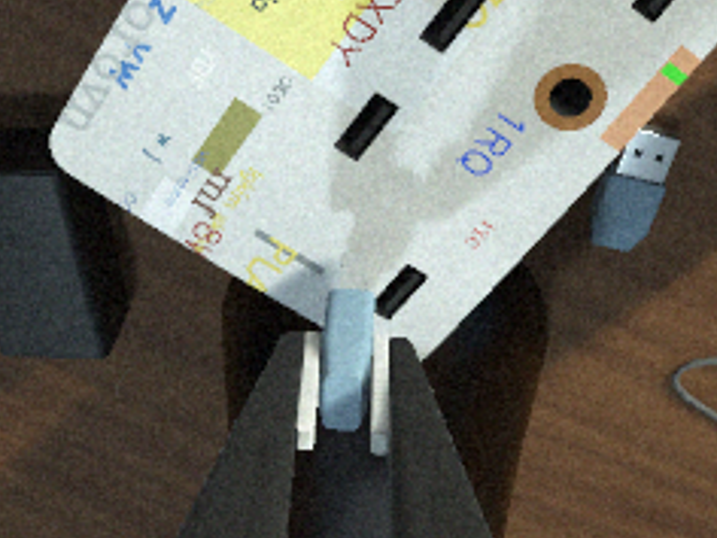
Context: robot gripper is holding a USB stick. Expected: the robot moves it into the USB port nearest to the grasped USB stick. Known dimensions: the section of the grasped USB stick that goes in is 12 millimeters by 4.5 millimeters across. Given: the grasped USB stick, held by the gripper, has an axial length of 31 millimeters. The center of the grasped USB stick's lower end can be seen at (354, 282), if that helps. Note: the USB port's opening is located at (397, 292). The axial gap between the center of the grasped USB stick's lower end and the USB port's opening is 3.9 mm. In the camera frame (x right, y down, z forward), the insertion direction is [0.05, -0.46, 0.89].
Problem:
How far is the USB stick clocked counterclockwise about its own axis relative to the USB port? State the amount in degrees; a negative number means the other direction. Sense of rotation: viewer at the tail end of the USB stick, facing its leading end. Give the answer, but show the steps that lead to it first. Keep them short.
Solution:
Across its leading end, its midline runs from (341, 281) to (367, 283)
Matched to the USB port, that would run from (343, 276) to (365, 289)
So it's rolled about 32° counterclockwise
So: 32

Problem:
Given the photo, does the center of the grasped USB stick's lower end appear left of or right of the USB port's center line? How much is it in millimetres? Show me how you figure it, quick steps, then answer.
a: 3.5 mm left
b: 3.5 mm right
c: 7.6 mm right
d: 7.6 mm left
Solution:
Leading end at (354, 282), USB port at (397, 292)
Gap along the axis ≈ 3.9 mm
Pushed straight in, it lands at (356, 269)
Its miss has a component of 43.8 px left
Scale that way ≈ 5.76 px/mm
Offset = 43.8 / 5.76 = 7.6 mm
So: d

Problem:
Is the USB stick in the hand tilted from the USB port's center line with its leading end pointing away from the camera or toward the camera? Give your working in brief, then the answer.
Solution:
Leading end at (354, 282)
30 mm back along its center line: (342, 396)
If it were straight, that would be at (338, 401)
The difference has a component of 5.1 px toward the camera
At about 5.02 px/mm, that's 5.1 / 5.02 = 1.0 mm
Its tail end leans asin(1.0 / 30) = 2° that way, so its leading end points away from the camera
So: away

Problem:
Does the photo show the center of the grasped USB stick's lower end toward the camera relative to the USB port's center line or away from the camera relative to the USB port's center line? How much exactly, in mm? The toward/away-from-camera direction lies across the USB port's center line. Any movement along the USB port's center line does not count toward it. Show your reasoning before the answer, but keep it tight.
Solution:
Leading end at (354, 282), USB port at (397, 292)
Gap along the axis ≈ 3.9 mm
Pushed straight in, it lands at (356, 269)
Its miss has a component of 18.7 px toward the camera
Scale that way ≈ 4.66 px/mm
Offset = 18.7 / 4.66 = 4.0 mm
So: toward, 4.0 mm

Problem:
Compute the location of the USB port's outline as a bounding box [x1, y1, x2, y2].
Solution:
[366, 263, 429, 321]

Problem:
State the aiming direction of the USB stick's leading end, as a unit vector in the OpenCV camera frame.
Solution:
[0.02, -0.43, 0.90]
